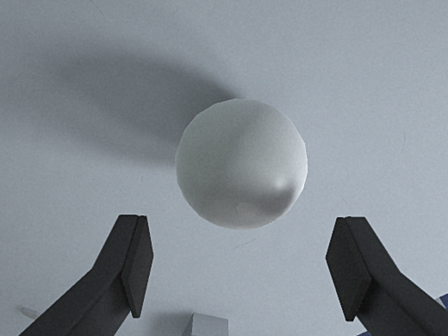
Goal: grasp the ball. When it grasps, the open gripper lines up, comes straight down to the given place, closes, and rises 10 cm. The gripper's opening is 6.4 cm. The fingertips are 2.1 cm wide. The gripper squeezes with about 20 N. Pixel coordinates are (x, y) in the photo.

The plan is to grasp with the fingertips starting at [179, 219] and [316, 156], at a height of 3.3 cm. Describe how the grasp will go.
It's held firmly, and lifts cleanly.
